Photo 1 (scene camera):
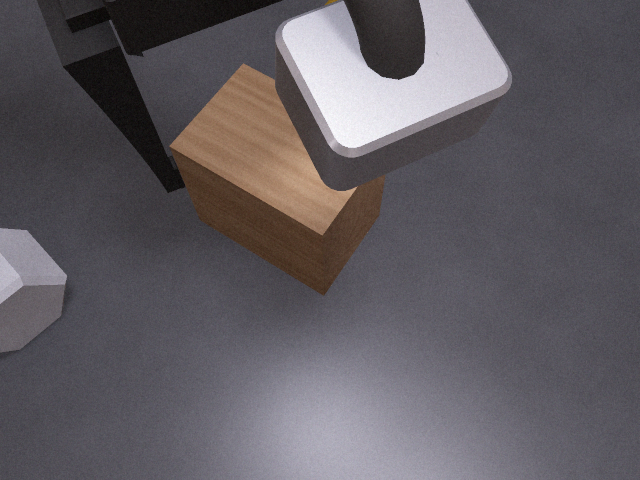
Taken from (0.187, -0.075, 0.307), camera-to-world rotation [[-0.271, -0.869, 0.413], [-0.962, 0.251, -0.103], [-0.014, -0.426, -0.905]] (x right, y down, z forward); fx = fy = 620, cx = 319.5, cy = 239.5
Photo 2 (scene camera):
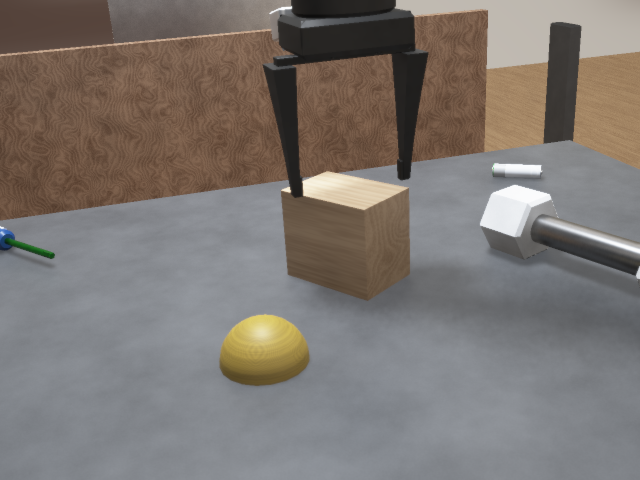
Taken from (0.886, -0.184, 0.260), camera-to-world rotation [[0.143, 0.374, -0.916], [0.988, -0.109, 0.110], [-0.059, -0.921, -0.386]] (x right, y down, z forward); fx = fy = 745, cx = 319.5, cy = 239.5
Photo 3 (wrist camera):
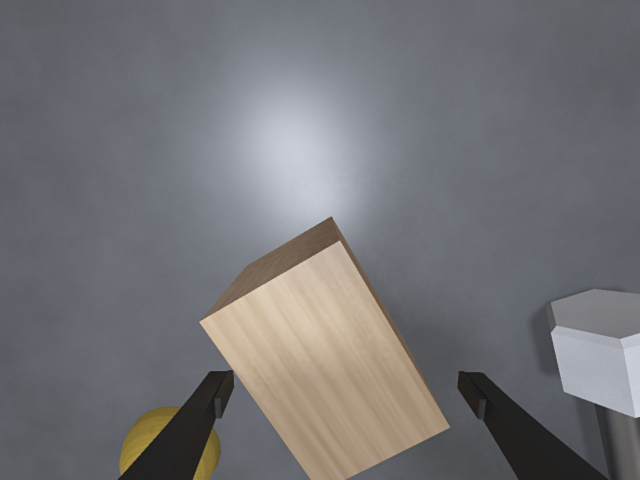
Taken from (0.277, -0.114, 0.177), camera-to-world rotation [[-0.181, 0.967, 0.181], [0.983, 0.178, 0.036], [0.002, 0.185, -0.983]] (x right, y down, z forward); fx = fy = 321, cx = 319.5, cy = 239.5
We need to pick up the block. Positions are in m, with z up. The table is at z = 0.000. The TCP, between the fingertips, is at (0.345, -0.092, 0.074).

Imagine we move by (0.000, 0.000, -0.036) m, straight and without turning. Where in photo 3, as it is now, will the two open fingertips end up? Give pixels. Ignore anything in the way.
(254, 331) and (424, 332)

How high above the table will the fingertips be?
0.038 m

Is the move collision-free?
No.

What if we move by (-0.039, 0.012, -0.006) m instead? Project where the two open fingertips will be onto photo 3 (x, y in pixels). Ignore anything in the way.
(287, 275) and (511, 276)

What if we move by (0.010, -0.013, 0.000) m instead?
(195, 395) and (416, 396)

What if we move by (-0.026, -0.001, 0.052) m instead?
(171, 425) and (605, 426)
